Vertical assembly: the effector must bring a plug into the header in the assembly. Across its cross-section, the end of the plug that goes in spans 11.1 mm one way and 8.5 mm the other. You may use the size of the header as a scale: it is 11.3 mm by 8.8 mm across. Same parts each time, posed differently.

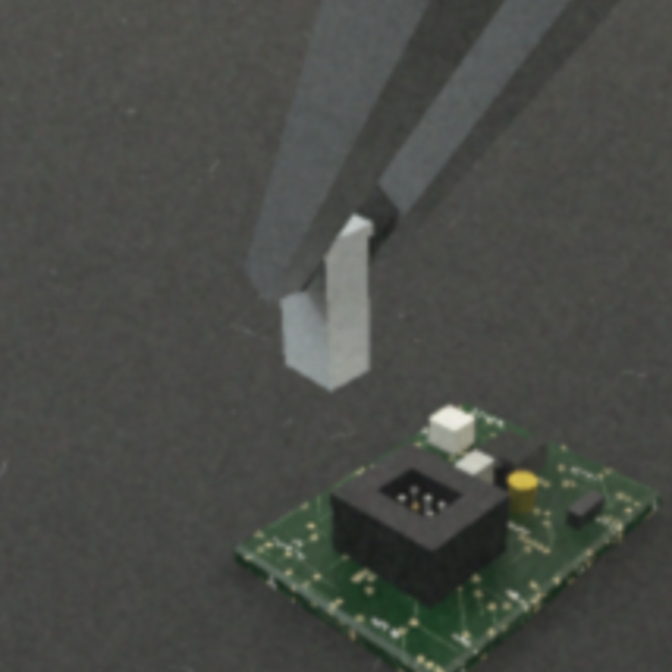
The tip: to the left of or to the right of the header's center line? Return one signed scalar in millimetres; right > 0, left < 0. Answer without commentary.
-14.8

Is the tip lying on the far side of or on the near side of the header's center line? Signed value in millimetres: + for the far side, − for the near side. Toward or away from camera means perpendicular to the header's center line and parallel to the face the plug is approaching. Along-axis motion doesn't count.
13.9

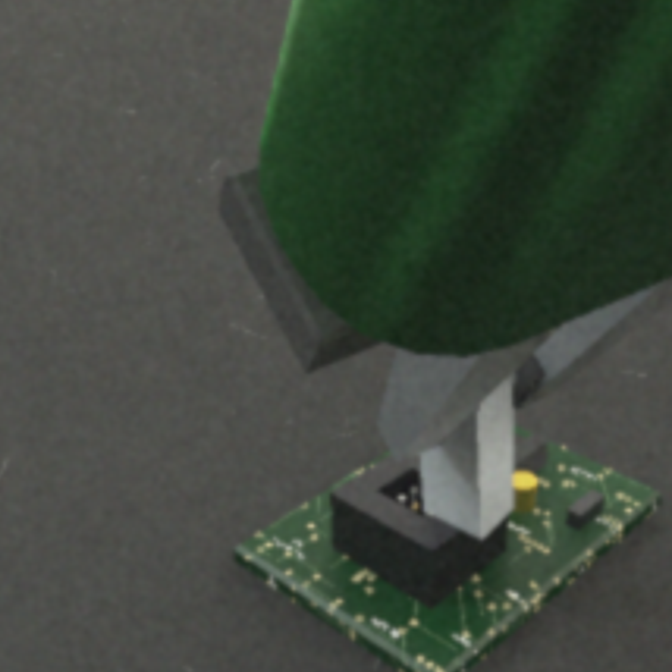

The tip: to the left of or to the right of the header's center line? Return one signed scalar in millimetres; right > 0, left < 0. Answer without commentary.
7.8

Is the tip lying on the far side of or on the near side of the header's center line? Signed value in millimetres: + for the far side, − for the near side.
-5.0

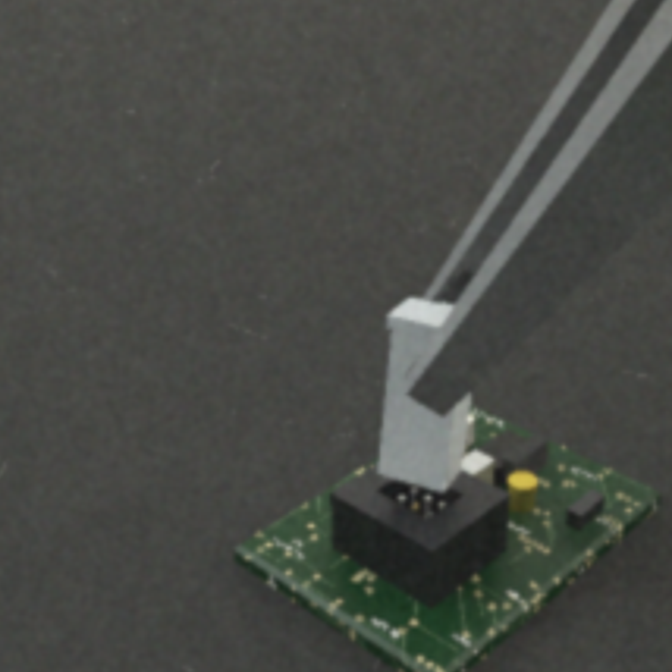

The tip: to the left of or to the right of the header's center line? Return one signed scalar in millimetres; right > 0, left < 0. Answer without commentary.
0.0

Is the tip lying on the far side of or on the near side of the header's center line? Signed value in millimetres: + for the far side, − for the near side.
0.1

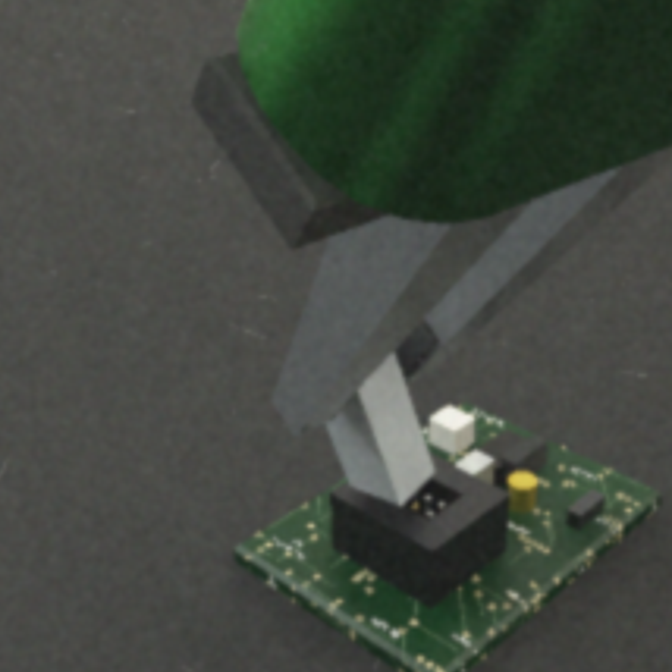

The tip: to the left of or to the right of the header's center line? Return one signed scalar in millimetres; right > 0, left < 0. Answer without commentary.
-4.3

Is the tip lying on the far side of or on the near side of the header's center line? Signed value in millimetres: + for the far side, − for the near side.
-0.5

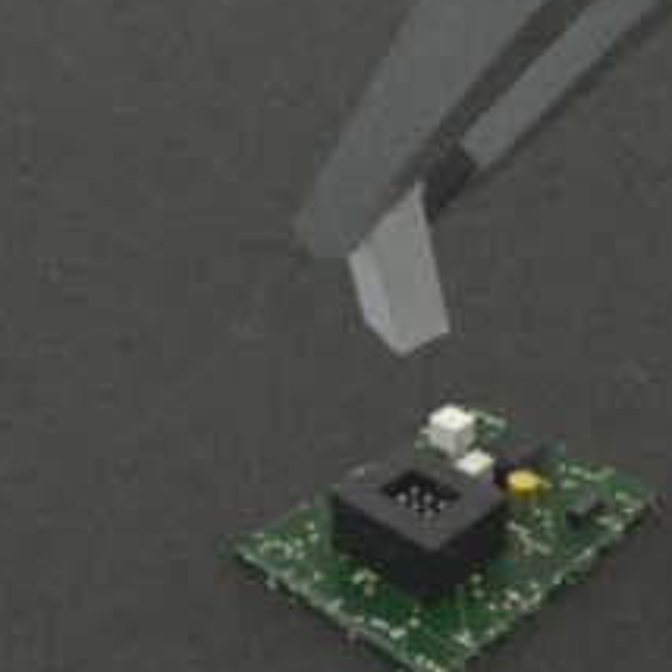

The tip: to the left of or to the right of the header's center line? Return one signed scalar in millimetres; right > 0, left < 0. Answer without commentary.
-2.3

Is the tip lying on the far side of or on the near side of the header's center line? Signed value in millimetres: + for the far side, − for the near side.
5.5

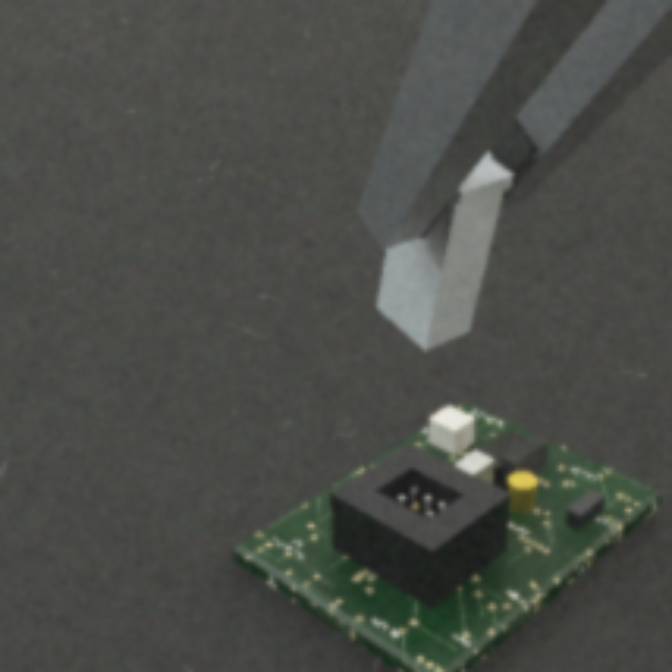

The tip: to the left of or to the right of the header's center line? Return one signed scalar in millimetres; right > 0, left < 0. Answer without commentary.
0.1

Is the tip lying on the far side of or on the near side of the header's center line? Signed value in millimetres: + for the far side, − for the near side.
0.1

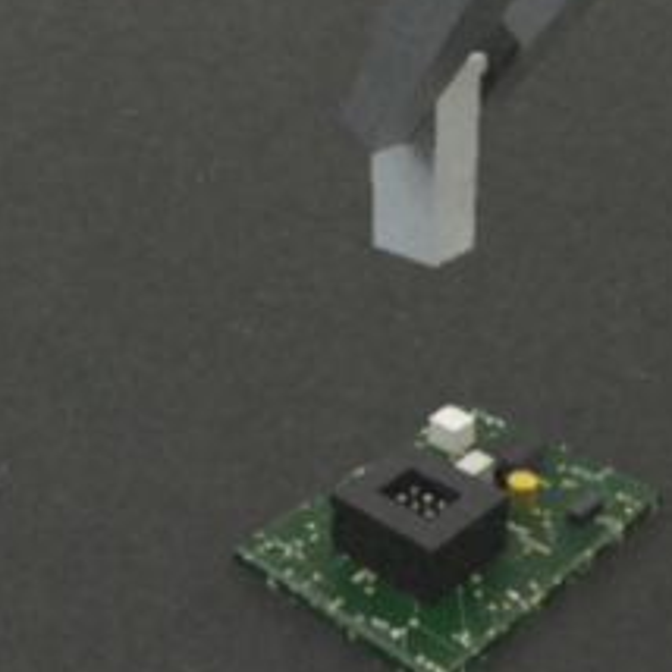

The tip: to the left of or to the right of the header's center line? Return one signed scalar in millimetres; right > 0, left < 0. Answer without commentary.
0.0

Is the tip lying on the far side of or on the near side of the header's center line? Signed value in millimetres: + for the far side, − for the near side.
0.0

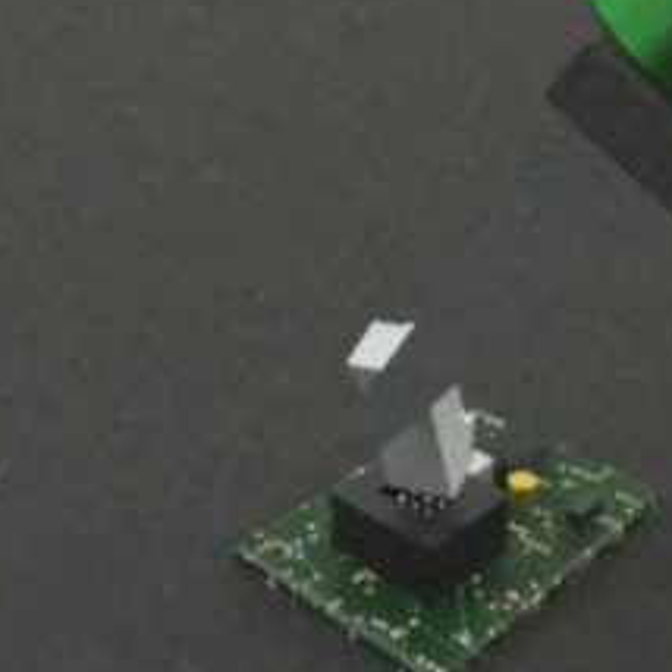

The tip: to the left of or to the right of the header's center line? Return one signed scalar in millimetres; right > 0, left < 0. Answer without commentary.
1.9

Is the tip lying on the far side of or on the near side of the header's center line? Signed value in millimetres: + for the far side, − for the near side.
-0.6
